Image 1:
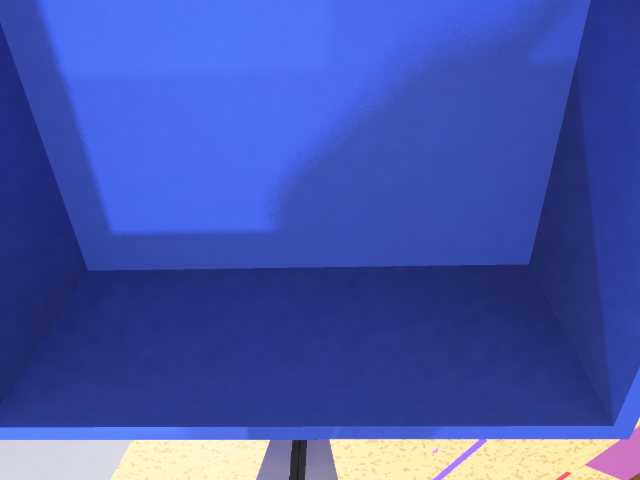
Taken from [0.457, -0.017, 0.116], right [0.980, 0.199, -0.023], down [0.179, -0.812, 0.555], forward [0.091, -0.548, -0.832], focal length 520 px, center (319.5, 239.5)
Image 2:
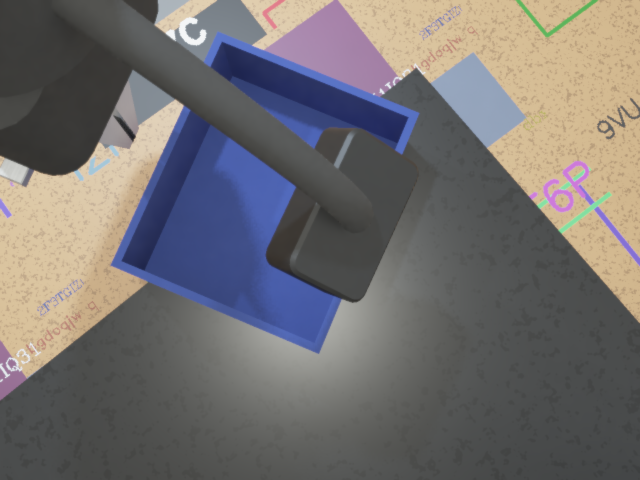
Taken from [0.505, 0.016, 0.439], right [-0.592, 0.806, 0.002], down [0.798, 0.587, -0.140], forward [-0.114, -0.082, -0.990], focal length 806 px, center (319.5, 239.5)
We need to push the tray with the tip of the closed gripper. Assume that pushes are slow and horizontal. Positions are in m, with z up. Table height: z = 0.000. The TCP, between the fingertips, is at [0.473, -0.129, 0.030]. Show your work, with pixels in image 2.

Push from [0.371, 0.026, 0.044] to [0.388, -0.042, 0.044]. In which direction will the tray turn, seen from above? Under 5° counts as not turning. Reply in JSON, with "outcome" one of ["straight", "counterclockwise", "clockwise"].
Center of mass: [270, 201]
Path: [492, 150] to [363, 98]
Looking along the push, its line passes 0.063 m right of the center of mass.
Pushing on the right turns it counterclockwise.
Answer: {"outcome": "counterclockwise"}
